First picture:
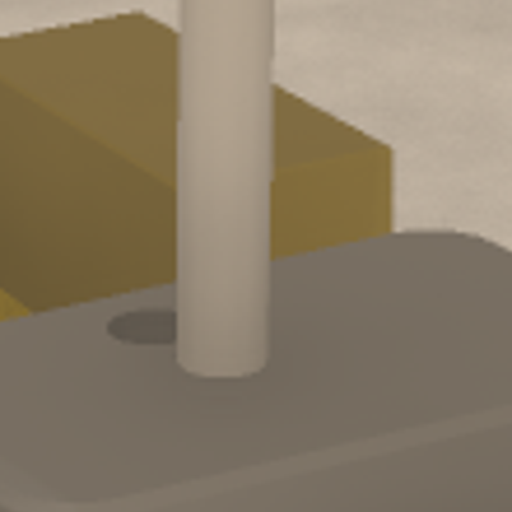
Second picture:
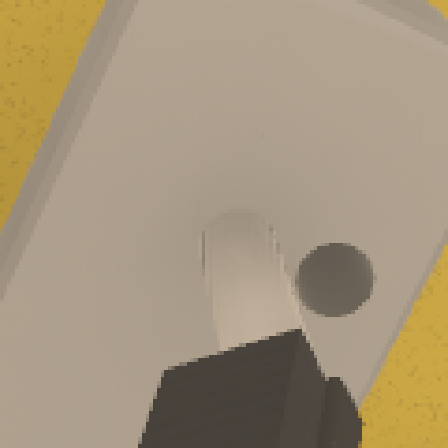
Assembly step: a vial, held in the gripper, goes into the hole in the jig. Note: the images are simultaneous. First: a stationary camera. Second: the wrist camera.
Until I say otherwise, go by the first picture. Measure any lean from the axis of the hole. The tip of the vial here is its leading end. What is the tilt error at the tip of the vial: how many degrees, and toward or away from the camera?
4° toward the camera
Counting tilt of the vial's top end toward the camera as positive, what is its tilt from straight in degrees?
-4°
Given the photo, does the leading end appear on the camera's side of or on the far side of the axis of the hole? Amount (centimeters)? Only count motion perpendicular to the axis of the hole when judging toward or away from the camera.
camera's side, 1.4 cm
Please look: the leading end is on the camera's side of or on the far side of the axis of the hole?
camera's side
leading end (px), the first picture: (221, 364)
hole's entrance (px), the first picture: (153, 327)
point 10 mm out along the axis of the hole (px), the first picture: (152, 257)
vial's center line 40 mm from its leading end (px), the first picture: (225, 65)
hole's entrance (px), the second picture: (335, 280)
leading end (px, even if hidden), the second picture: (237, 243)
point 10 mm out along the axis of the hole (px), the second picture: (343, 303)
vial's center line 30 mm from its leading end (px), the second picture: (260, 329)
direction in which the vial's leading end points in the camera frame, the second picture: [-0.25, -0.39, 0.89]
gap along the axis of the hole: 0.1 cm
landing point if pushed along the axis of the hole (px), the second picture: (236, 242)
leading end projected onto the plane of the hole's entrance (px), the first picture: (221, 368)
